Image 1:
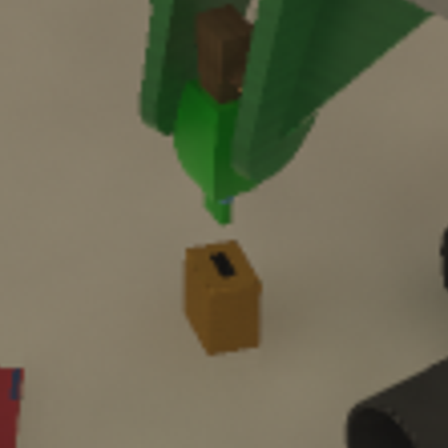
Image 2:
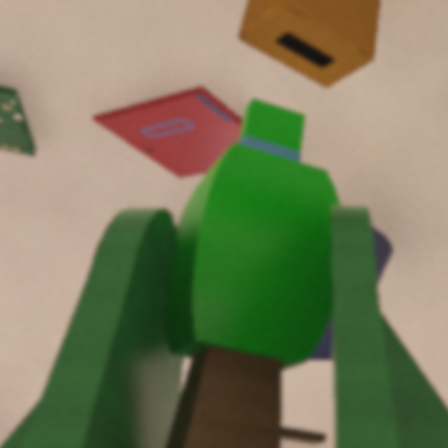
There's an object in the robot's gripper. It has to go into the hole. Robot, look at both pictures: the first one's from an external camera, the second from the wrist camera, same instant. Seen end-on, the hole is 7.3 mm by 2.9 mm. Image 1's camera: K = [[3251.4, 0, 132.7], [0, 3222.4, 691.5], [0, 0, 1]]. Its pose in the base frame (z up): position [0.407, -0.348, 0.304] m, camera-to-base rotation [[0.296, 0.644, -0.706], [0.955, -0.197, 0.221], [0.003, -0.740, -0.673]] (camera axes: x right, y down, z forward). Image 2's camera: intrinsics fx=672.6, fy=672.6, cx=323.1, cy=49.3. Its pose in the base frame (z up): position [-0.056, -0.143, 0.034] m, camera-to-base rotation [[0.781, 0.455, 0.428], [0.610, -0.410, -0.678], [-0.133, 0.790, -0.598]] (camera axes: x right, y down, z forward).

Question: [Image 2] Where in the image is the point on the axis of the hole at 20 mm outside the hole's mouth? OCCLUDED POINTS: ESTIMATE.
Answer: [275, 210]
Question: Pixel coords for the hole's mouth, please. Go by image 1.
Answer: [223, 265]
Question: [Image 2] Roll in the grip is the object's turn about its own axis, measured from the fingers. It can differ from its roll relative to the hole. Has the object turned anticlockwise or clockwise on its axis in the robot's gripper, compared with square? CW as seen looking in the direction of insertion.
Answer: Clockwise
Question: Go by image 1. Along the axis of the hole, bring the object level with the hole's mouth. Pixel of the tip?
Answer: [216, 259]
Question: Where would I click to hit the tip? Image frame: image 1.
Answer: [217, 215]
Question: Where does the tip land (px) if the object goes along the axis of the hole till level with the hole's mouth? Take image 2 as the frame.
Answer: [289, 44]
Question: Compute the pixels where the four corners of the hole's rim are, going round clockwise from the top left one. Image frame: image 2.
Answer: [273, 41], [287, 30], [337, 59], [322, 69]
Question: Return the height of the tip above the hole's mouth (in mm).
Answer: 8.9
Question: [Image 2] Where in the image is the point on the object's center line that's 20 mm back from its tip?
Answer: [246, 298]
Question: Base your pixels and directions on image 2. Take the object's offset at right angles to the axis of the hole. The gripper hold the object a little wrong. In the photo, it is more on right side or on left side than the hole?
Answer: Left side
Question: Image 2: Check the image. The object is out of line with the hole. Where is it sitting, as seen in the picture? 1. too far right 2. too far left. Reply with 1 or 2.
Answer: 2
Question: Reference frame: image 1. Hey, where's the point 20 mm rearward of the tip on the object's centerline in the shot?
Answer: [222, 116]
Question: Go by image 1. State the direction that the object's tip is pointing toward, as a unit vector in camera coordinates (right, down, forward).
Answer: [-0.02, 0.71, 0.70]
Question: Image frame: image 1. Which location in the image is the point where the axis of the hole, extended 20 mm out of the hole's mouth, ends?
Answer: [225, 165]
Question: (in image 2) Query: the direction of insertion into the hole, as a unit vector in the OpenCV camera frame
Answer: [0.13, -0.79, 0.60]
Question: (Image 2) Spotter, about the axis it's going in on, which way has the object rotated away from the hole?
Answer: Counterclockwise
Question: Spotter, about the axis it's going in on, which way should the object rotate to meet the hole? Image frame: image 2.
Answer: Clockwise
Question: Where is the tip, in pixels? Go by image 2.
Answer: [276, 109]
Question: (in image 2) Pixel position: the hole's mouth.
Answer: [305, 50]
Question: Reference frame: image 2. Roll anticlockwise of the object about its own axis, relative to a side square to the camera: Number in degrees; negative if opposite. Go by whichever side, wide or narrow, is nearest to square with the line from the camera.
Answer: -18
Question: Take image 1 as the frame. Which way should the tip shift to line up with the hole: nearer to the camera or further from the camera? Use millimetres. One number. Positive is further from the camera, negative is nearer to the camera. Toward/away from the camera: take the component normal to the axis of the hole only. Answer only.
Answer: -1.7
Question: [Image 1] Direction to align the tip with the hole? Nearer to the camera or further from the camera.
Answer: Nearer
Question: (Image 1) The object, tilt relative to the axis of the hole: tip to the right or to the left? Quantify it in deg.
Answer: 1° left
